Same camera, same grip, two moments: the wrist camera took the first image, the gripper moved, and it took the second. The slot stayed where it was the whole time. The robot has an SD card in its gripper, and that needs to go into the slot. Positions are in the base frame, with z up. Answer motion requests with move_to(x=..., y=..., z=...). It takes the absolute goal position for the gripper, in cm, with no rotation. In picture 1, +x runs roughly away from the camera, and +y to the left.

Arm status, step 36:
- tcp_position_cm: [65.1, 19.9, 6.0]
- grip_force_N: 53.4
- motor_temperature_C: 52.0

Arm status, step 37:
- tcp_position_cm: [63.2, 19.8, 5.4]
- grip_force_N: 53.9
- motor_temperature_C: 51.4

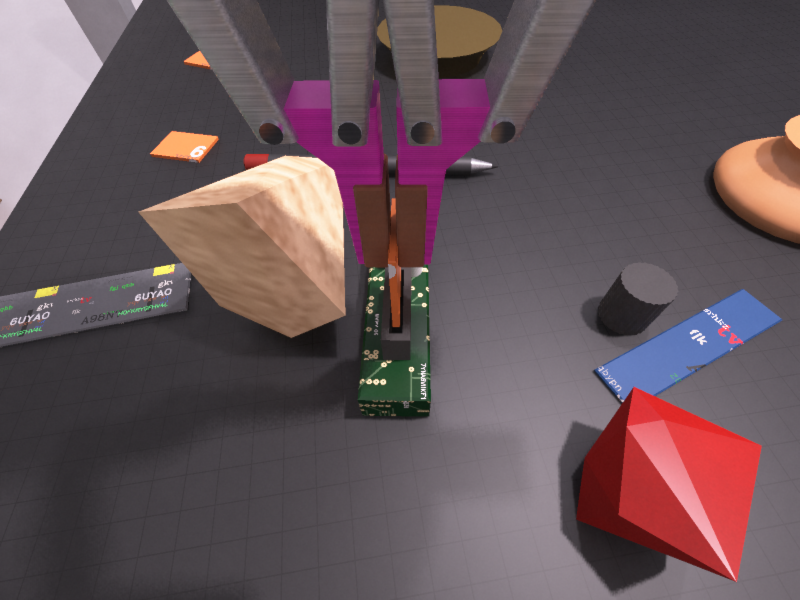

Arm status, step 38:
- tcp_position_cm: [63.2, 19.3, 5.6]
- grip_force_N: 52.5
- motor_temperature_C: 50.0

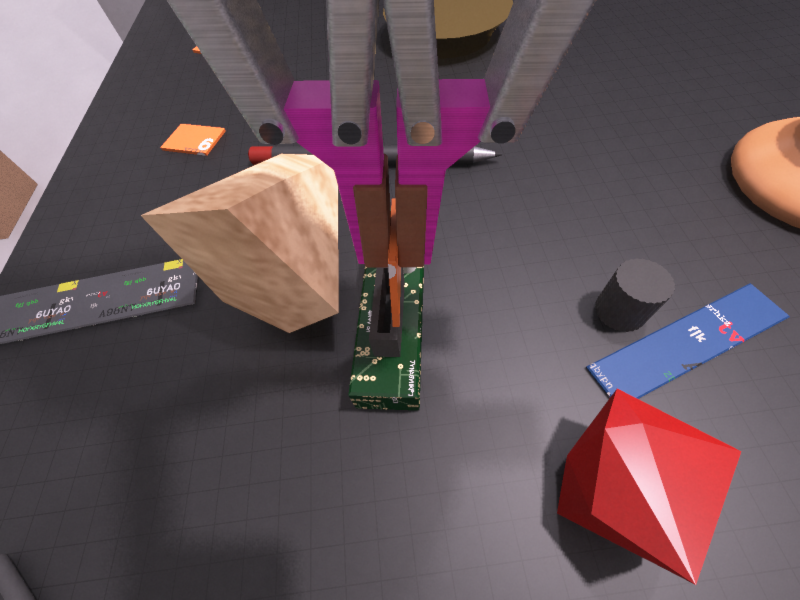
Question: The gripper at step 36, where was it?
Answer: [65.1, 19.9, 6.0]
